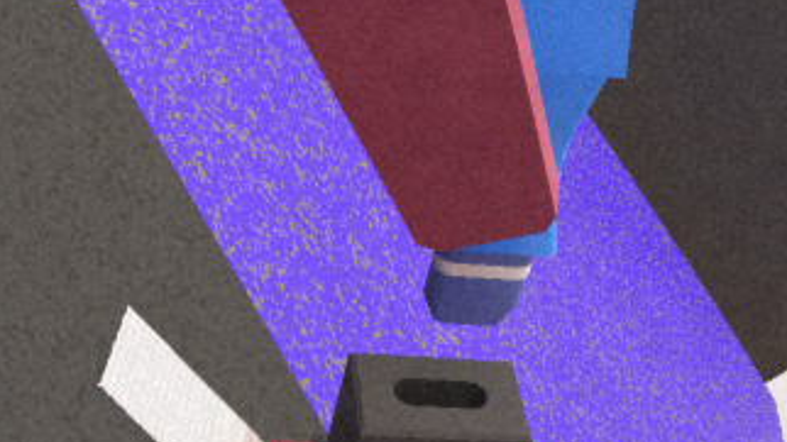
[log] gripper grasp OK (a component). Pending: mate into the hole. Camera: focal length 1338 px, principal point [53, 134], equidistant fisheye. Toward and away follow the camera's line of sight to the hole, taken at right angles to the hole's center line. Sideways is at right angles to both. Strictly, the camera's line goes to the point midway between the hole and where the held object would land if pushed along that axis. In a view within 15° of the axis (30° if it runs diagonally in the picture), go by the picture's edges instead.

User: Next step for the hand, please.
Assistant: It's lined up and straight, so slide it straight in.
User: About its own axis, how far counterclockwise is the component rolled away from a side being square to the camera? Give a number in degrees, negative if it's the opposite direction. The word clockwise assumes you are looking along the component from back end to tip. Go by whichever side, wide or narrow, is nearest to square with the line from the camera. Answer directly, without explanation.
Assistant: 20
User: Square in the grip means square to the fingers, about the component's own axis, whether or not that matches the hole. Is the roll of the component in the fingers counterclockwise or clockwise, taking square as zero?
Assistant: counterclockwise
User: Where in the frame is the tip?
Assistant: [465, 315]
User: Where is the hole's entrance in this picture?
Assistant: [440, 393]
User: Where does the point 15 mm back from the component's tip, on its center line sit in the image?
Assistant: [512, 153]
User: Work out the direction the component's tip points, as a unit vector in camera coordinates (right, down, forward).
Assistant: [-0.05, 0.83, 0.55]
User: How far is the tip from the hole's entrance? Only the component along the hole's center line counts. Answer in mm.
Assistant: 8.1 mm
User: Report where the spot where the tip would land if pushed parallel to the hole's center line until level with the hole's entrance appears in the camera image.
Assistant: [441, 392]
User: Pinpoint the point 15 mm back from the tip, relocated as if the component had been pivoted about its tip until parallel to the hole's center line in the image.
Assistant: [512, 153]
